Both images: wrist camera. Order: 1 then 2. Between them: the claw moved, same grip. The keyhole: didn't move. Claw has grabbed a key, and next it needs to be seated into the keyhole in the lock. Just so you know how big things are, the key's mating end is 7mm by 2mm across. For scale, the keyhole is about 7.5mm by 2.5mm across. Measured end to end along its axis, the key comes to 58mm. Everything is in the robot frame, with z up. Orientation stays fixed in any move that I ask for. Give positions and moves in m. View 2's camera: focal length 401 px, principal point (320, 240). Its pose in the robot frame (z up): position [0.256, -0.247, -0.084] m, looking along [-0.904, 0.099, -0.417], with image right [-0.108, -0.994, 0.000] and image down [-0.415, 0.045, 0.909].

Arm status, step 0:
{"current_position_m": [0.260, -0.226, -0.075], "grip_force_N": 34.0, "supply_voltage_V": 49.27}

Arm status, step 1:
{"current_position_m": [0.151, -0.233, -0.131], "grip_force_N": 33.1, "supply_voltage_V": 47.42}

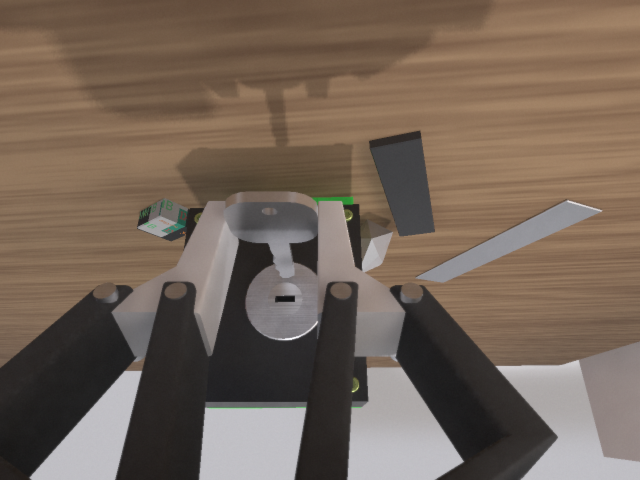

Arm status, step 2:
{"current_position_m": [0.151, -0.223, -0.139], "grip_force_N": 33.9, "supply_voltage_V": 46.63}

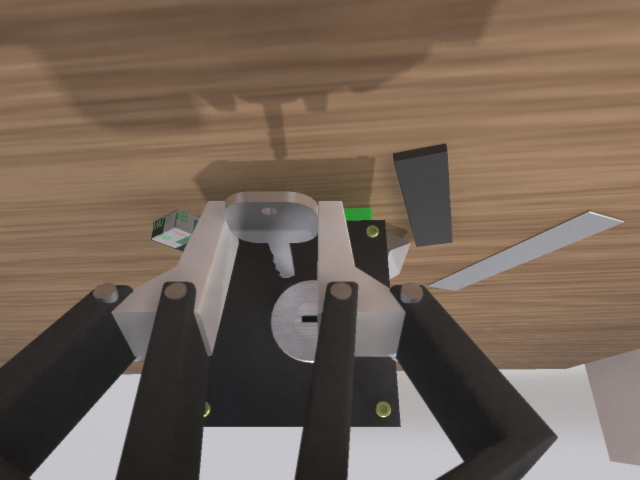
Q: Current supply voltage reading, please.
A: 46.63 V
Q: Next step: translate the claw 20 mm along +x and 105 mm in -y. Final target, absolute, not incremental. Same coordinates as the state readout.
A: [0.171, -0.328, -0.139]
